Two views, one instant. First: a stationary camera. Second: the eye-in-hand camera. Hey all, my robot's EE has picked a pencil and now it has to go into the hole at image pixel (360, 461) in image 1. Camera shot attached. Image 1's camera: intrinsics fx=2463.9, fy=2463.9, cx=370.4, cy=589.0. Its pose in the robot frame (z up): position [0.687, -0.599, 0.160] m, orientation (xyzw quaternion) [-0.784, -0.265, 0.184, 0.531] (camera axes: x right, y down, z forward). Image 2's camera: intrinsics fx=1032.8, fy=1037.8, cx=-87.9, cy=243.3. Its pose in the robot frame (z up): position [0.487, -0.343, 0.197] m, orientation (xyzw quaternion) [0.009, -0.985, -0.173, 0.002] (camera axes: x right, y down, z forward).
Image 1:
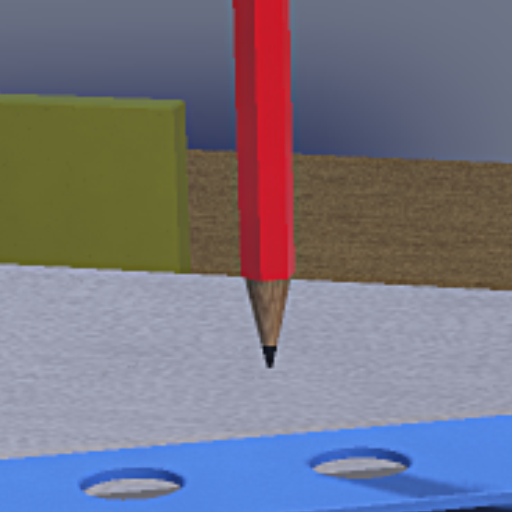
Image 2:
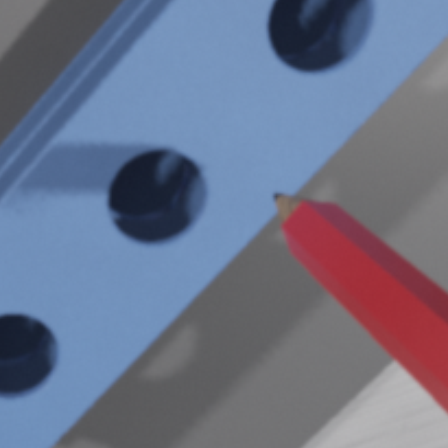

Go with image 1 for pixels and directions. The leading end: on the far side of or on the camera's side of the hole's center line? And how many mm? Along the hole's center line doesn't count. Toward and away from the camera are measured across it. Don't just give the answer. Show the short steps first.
Image 1: leading end at (269, 366), hole at (360, 461)
Image 2: leading end at (276, 195), hole at (158, 199)
Let g be the gap along the axis, d the offset away from image 1's camera, and s the offset to the right in image 1
s ≈ -14.9 mm
In image 1 it looks 15.9 mm out along the axis: 0.95 g + 0.32 d + 0.01 s = 15.9
In image 2 it looks 10.2 mm out along the axis: 0.37 g + 0.93 d = 10.2
Solving: g = 15.2 mm, d = 4.9 mm
Answer: 4.9 mm to the far side
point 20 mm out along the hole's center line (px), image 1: (359, 346)
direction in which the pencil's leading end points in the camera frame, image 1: [0.01, 0.93, 0.37]
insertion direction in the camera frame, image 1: [0.01, 0.93, 0.37]
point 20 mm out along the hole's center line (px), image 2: (187, 238)
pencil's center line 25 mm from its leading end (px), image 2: (337, 250)
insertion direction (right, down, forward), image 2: [0.00, -0.34, 0.94]
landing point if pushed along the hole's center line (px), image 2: (246, 168)
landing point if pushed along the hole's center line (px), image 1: (271, 453)
